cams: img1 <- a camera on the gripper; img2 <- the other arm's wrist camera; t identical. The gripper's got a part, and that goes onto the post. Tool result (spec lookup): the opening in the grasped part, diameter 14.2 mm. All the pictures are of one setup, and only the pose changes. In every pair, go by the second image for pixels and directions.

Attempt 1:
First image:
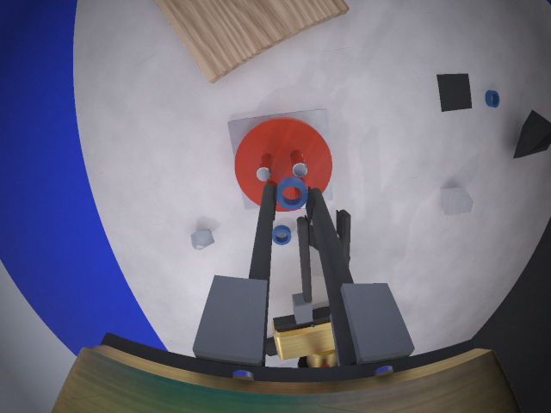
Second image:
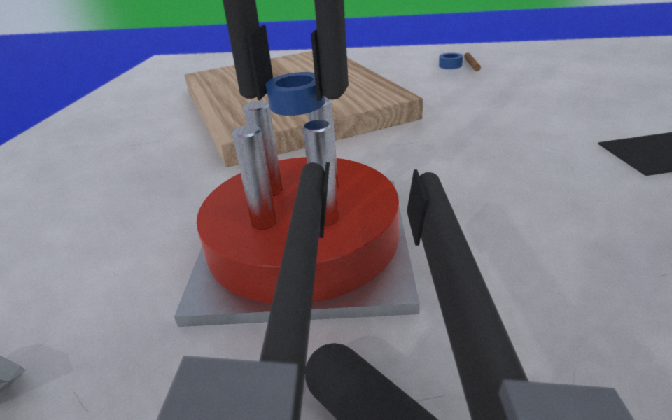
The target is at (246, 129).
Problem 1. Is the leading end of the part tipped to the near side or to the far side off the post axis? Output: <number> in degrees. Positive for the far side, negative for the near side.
0
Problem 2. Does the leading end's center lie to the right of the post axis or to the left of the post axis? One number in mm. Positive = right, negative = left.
+20.4
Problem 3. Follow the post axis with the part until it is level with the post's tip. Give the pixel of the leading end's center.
(298, 113)

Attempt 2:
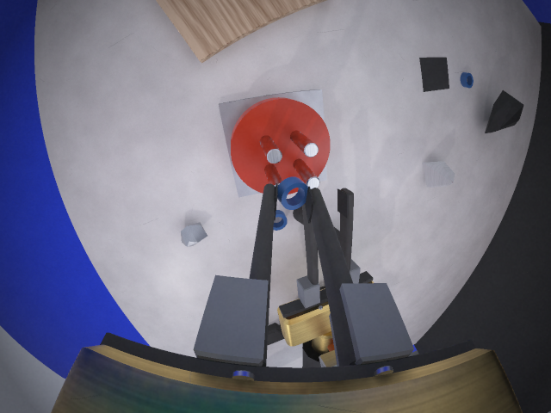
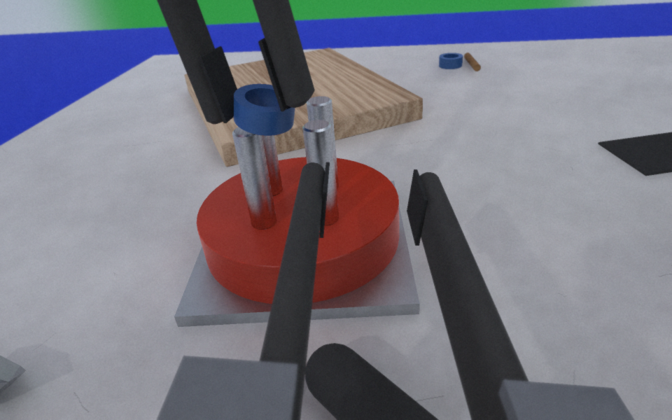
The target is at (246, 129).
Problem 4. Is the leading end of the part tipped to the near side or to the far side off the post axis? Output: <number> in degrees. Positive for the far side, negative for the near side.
+9
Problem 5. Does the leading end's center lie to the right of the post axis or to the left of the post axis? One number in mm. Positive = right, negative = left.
+6.8
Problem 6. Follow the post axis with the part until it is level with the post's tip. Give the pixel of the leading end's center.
(265, 128)

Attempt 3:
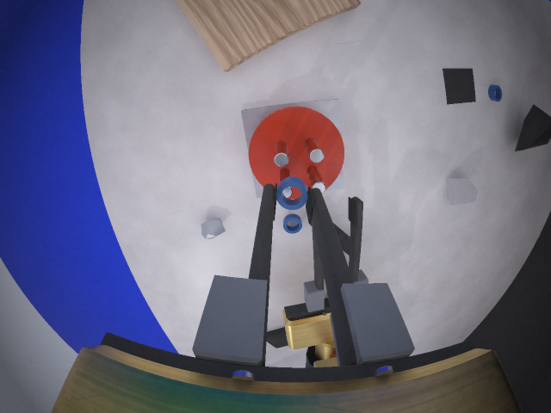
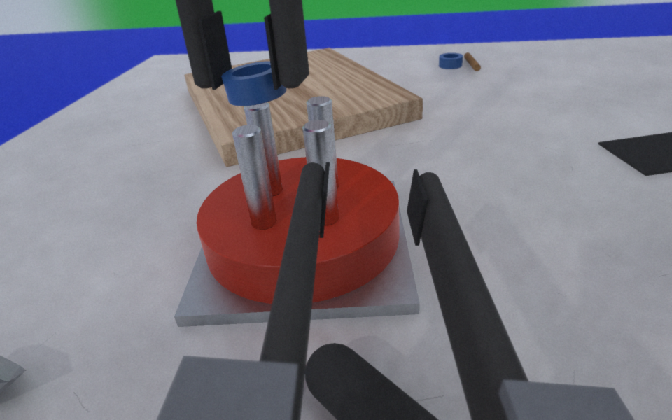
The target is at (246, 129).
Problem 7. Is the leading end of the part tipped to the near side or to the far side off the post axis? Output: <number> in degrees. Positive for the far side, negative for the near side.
-2
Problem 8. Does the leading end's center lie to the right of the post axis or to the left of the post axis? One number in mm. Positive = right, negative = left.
+6.3
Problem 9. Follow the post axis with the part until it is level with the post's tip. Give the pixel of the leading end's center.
(262, 122)
